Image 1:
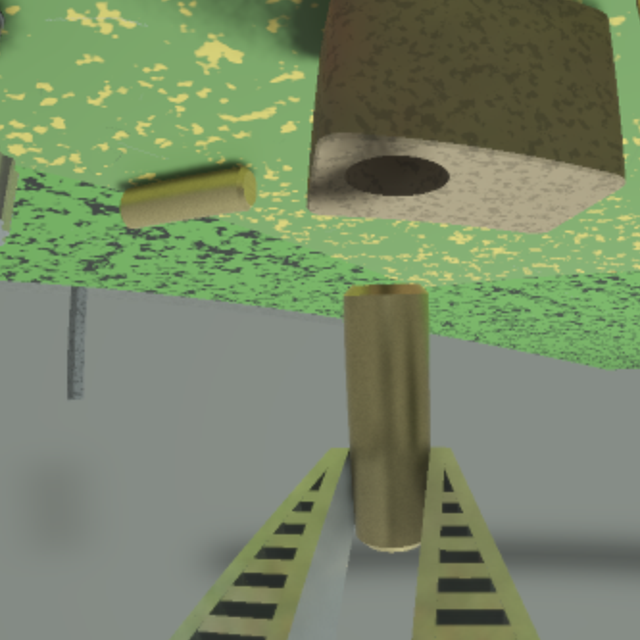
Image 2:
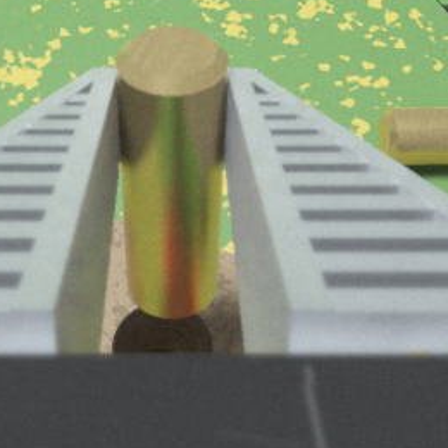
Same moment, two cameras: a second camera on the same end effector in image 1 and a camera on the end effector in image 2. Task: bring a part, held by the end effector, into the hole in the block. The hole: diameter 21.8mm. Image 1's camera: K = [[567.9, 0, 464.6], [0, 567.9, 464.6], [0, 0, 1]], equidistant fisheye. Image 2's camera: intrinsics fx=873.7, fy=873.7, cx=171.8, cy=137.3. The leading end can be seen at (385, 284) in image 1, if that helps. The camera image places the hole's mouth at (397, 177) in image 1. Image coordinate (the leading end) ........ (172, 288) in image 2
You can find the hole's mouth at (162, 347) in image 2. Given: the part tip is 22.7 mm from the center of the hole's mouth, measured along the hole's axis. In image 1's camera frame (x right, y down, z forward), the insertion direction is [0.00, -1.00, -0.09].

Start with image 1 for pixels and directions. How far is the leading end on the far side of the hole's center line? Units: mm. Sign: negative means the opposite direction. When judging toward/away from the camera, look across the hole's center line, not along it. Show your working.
Image 1: leading end at (385, 284), hole at (397, 177)
Image 2: leading end at (172, 288), hole at (162, 347)
Let g be the gap along the axis, d the offset away from image 1's camera, and s the offset to the right in image 1
s ≈ -1.8 mm
In image 1 it looks 22.0 mm out along the axis: 0.92 g + 0.4 d = 22.0
In image 2 it looks 11.2 mm out along the axis: 0.38 g + 0.91 d + 0.15 s = 11.2
Solving: g = 22.5 mm, d = 3.2 mm
=> 3.2

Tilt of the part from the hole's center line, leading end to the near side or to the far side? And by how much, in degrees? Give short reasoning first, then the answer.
If it were straight, the part would be seen about 77° from end-on
It's seen about 90° from end-on
Its tail end leans 90 - 77 = 13° to the far side, so its leading end points to the near side
=> Near side, 13 degrees

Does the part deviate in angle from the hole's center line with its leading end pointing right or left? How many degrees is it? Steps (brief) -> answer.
Leading end at (385, 284)
50 mm back along its center line: (393, 512)
If it were straight, that would be at (386, 528)
The difference has a component of 7.1 px right
At about 4.63 px/mm, that's 7.1 / 4.63 = 1.5 mm
Its tail end leans asin(1.5 / 50) = 2° that way, so its leading end points left
=> Left, 2 degrees

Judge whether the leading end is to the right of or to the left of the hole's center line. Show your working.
Leading end at (385, 284), hole at (397, 177)
Gap along the axis ≈ 22.7 mm
Pushed straight in, it lands at (388, 182)
Its miss has a component of 8.5 px left
Scale that way ≈ 4.79 px/mm
Offset = 8.5 / 4.79 = 1.8 mm
=> Left

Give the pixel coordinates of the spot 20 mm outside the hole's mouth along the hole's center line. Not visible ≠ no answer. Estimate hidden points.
(394, 267)

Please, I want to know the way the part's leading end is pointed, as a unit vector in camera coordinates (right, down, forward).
[0.00, -0.95, -0.32]

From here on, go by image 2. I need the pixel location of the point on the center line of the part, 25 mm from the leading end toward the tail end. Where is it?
(172, 197)

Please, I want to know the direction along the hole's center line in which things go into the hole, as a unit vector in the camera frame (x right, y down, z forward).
[0.00, 0.59, 0.81]

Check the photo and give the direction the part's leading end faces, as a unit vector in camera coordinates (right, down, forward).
[0.00, 0.76, 0.65]

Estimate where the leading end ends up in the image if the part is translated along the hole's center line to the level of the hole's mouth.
(172, 335)

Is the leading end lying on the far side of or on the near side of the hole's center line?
Far side
